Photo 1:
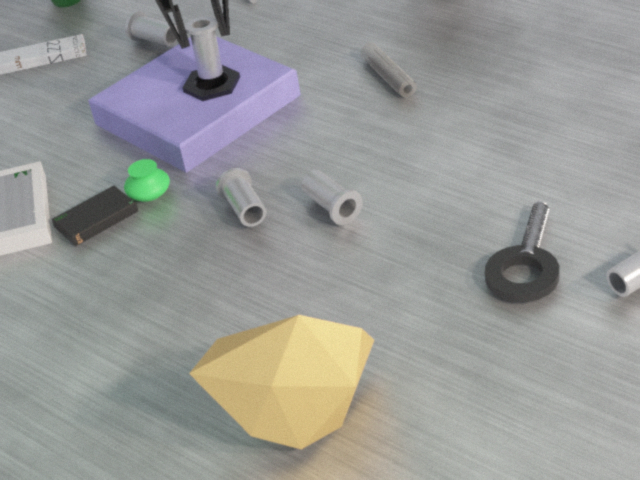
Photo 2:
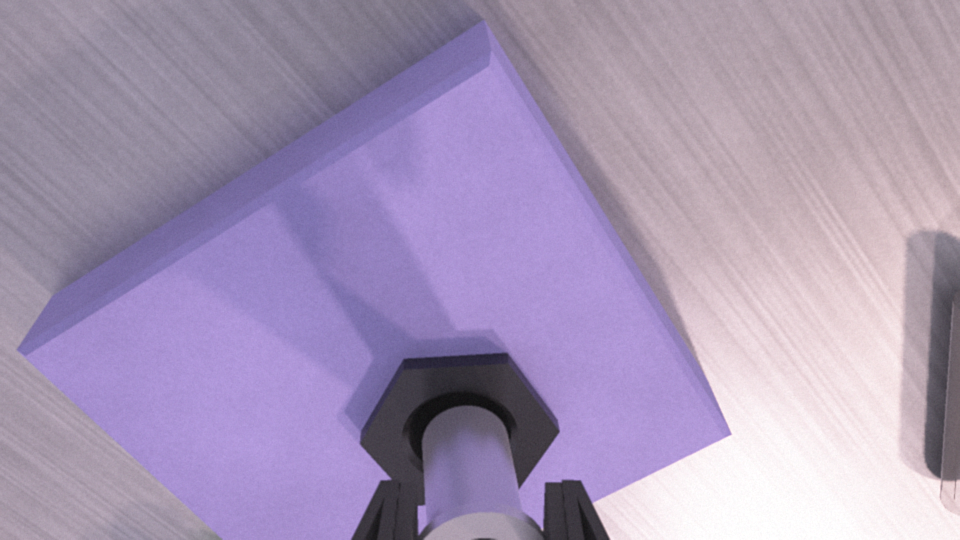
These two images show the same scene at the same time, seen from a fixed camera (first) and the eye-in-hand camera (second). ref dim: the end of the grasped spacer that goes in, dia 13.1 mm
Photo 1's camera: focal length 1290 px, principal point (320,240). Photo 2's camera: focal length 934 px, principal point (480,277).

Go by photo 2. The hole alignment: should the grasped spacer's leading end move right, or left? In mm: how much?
left, 1 mm

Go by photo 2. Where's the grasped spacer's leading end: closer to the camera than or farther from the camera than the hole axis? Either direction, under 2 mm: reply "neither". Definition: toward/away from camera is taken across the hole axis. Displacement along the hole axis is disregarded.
neither

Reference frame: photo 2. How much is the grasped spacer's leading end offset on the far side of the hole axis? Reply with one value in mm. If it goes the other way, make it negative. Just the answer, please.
-2

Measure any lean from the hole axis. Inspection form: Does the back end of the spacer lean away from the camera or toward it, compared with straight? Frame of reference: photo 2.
The back end leans 6° toward the camera.

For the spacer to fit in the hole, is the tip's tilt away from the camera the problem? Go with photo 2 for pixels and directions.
Yes
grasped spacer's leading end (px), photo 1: (210,73)
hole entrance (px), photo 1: (210,80)
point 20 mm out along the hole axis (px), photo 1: (203,47)
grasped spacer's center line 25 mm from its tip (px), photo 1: (202,29)
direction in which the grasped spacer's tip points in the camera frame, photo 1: [0.13, 0.83, 0.55]
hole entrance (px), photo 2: (460,438)
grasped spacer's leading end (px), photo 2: (465,442)
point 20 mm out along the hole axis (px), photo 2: (465,531)
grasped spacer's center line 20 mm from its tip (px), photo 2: (476,527)
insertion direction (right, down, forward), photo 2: [-0.06, -0.50, 0.87]
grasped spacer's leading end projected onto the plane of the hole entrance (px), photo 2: (464,429)
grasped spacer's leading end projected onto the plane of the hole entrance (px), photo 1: (211,78)

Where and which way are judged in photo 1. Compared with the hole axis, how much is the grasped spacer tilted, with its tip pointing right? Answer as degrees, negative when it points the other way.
-1

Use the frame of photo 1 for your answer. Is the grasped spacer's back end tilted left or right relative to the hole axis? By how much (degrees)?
right, 1 deg

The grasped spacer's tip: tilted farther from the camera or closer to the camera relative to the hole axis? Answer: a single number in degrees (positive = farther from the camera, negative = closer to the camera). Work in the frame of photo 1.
-6

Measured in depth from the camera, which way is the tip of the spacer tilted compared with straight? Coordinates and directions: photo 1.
Toward the camera
